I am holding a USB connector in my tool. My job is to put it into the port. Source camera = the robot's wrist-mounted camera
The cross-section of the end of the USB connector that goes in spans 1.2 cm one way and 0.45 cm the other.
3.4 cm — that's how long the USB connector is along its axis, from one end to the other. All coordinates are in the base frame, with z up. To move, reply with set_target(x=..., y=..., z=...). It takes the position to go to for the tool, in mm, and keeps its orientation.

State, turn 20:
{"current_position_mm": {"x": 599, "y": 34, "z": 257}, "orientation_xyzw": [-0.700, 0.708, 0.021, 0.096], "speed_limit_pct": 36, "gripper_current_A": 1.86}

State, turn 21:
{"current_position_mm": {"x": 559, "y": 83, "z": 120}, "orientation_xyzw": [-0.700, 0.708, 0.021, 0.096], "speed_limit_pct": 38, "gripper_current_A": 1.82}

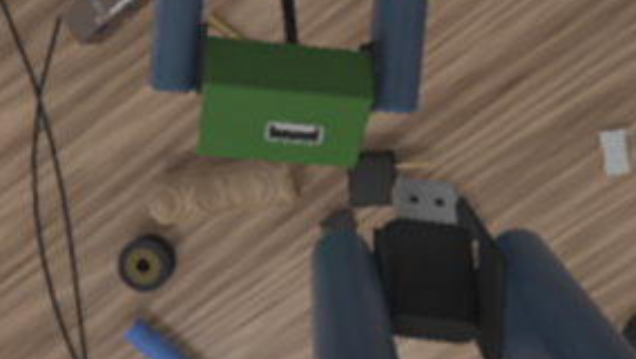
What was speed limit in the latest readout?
38%
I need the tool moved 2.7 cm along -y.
set_target(x=559, y=56, z=120)
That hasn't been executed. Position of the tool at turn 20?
{"x": 599, "y": 34, "z": 257}
